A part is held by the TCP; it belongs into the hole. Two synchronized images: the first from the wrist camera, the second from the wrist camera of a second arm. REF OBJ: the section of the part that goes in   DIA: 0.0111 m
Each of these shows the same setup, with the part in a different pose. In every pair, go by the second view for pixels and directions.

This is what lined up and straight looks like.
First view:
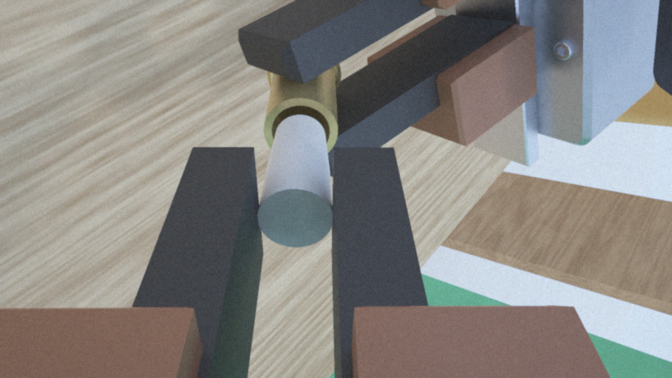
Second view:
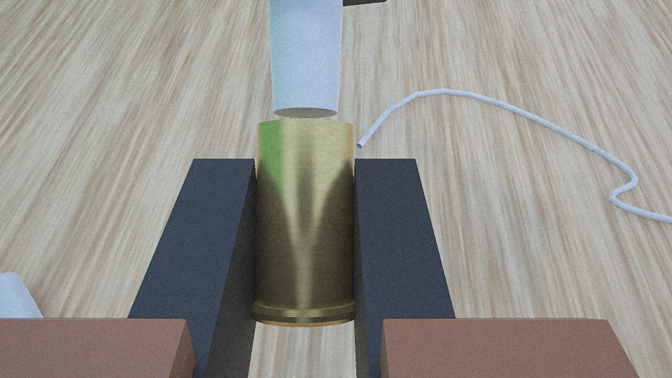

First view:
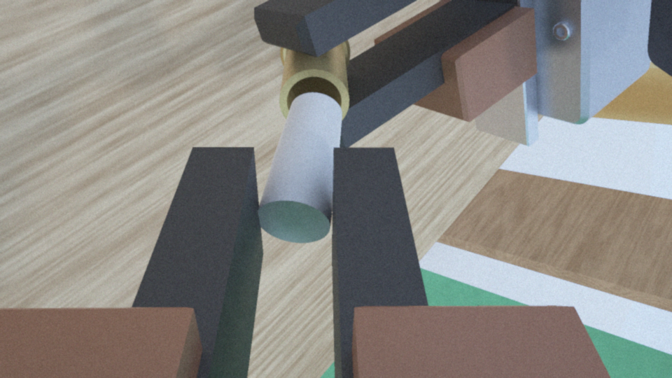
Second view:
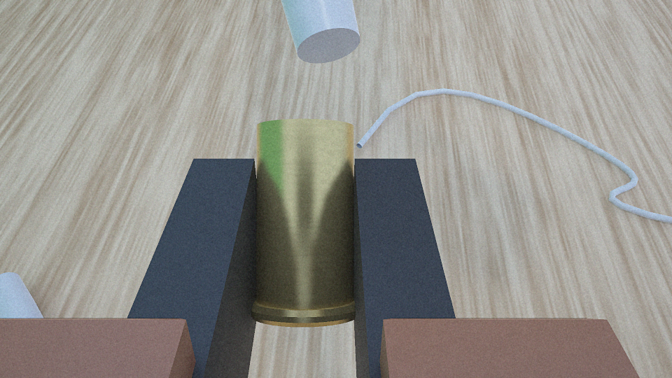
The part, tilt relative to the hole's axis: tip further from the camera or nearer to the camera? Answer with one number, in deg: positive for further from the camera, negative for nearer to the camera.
-13
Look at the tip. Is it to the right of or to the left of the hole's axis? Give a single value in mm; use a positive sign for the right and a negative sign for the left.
3.5
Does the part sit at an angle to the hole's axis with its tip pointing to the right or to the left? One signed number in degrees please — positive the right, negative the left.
13
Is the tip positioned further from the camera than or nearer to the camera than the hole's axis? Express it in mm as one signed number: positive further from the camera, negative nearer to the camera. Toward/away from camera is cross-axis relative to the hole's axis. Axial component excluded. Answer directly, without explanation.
-1.7

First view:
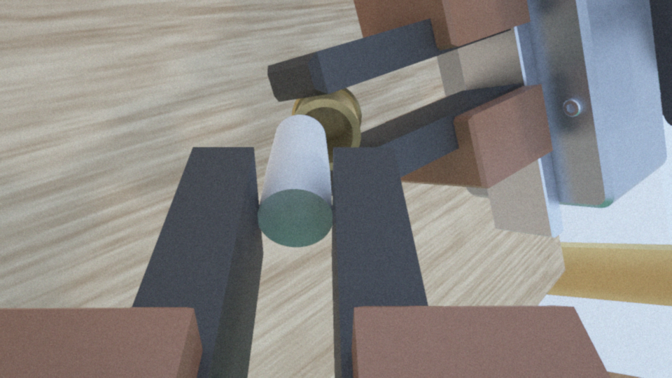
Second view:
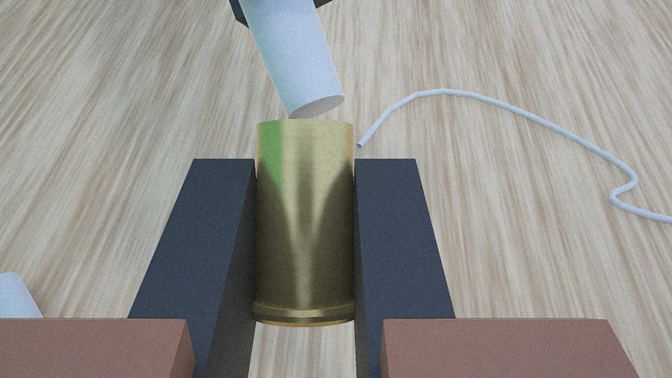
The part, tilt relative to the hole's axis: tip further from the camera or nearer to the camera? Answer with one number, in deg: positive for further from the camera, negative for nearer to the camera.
-5
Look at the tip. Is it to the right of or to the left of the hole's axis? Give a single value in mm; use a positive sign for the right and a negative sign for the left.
1.7
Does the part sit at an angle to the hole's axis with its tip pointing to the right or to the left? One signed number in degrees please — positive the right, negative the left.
20
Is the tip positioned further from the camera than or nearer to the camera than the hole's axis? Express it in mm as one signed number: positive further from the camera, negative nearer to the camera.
4.3

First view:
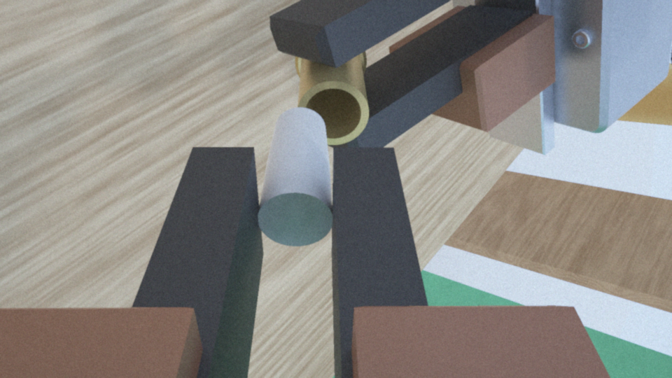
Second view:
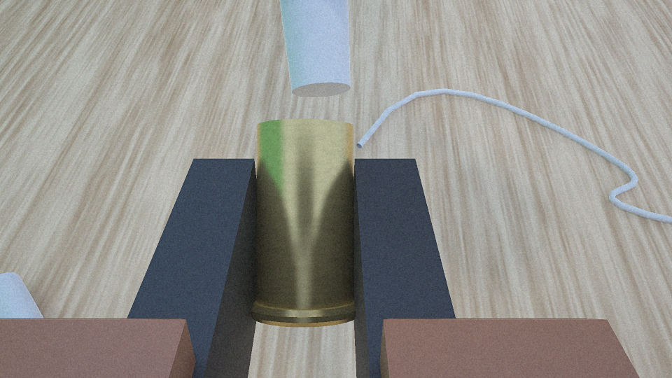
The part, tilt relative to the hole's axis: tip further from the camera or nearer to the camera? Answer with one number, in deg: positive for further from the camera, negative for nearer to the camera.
-2
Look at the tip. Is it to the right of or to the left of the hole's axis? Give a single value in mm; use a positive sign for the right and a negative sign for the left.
2.5
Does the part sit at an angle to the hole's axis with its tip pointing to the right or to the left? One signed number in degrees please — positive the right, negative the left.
5
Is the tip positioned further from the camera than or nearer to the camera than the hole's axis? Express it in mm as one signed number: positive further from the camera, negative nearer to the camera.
6.0

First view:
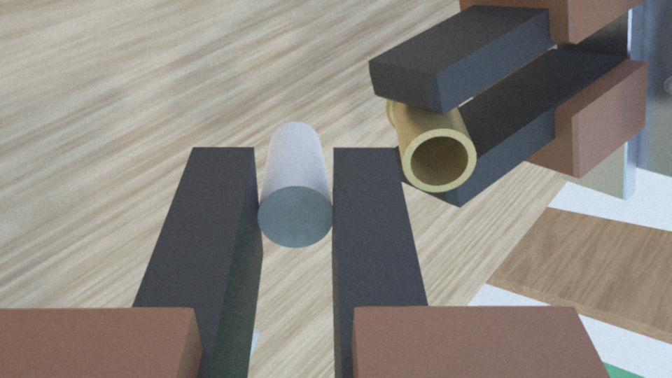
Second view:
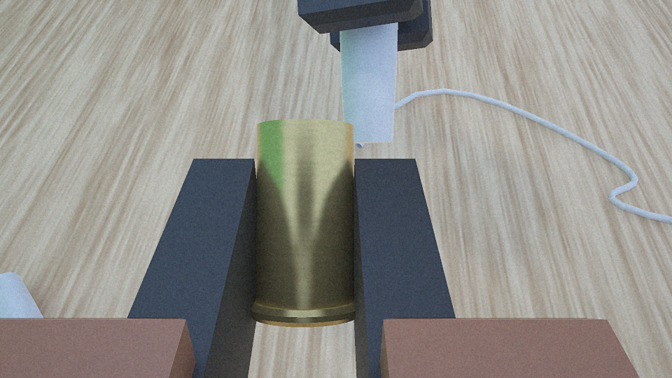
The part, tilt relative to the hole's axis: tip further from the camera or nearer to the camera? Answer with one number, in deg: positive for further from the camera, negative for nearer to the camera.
5
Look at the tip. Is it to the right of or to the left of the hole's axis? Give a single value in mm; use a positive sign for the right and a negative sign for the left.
10.9
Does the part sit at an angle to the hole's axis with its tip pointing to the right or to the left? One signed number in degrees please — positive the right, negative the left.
0
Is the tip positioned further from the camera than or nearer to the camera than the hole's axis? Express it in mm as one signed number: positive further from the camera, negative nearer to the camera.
26.7

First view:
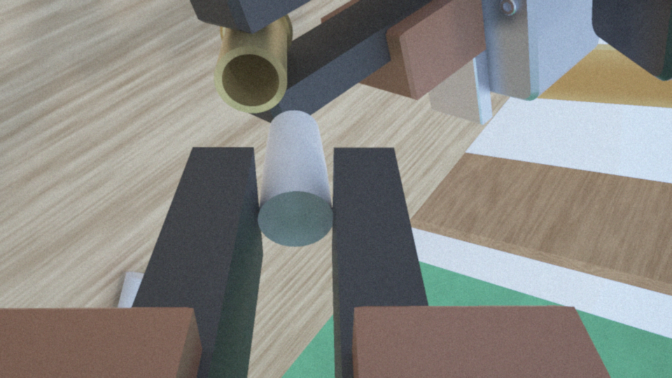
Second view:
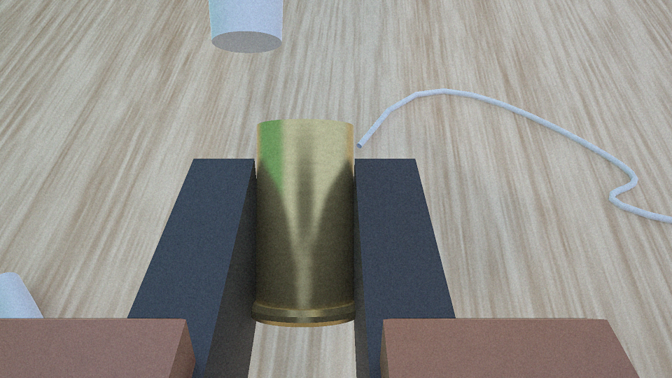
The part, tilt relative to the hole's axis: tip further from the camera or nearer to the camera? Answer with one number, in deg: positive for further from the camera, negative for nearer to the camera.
-1
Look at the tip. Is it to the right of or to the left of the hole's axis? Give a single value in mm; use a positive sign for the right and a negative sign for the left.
-8.5
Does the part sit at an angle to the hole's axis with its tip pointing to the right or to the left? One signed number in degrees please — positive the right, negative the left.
2
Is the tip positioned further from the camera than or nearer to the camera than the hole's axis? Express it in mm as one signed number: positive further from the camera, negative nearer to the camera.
-5.6
